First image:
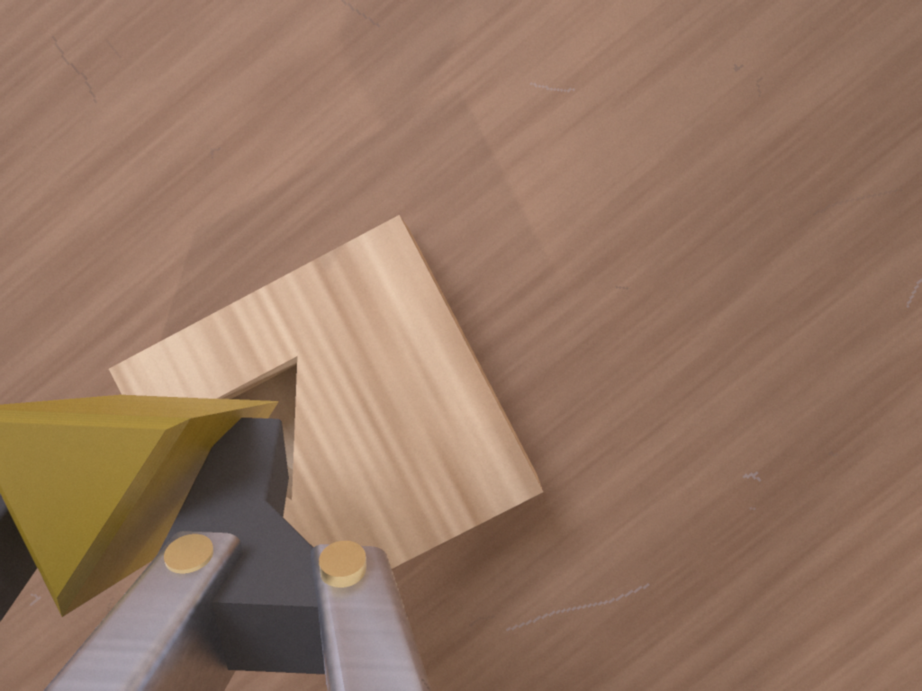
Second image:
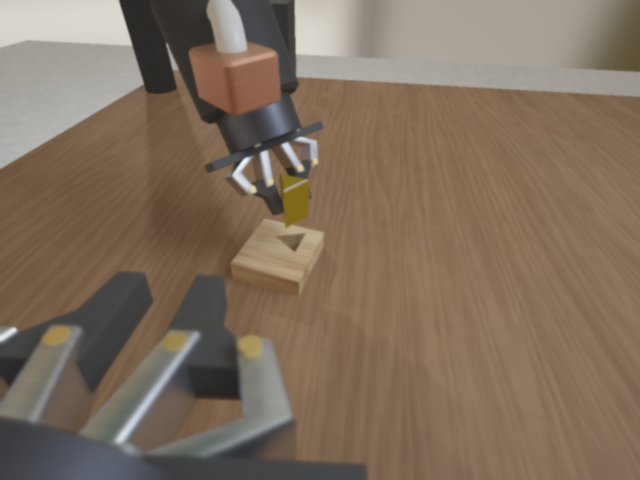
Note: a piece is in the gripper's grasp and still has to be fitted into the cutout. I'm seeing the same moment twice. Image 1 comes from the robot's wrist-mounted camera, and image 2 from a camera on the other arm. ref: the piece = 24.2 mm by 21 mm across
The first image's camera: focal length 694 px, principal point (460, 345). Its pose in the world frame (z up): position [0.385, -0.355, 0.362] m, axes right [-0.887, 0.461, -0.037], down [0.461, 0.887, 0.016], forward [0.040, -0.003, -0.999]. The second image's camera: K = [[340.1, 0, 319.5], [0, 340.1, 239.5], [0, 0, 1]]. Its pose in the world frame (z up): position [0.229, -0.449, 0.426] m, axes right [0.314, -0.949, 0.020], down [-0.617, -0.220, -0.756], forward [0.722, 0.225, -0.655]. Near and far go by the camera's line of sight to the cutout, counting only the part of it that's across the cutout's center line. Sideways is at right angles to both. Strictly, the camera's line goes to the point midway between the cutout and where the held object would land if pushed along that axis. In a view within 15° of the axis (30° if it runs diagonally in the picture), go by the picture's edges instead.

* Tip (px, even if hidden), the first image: (200, 442)
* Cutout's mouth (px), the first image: (253, 426)
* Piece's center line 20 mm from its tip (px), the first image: (140, 460)
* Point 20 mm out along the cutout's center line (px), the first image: (211, 442)
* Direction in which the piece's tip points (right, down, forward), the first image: [0.00, 0.03, 1.00]
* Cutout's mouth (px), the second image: (292, 240)
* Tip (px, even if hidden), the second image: (292, 218)
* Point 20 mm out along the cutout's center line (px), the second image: (291, 221)
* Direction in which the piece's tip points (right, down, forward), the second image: [-0.03, 0.72, 0.70]
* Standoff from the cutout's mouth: 23.3 mm
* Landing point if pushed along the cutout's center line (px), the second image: (292, 240)
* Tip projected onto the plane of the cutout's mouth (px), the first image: (251, 423)
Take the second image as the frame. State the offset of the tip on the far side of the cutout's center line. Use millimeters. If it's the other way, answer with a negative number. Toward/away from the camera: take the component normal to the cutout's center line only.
-0.2
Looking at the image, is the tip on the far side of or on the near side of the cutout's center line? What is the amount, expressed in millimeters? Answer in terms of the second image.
0.2 mm to the near side
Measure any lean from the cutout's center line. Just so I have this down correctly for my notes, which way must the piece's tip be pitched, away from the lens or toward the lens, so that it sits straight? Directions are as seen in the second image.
Toward
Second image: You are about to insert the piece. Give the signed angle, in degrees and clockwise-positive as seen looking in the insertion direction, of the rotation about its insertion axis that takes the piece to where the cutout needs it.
-29.9°
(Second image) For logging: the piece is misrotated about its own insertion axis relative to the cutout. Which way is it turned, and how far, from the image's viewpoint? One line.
clockwise 29.9 degrees
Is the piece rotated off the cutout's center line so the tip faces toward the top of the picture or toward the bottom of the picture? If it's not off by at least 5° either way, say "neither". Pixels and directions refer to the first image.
neither
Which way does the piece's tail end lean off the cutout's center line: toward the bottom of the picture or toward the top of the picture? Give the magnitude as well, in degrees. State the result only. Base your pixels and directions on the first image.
1.7° up
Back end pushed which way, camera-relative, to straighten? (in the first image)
Away from the camera.
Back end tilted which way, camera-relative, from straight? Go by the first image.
Toward the camera.
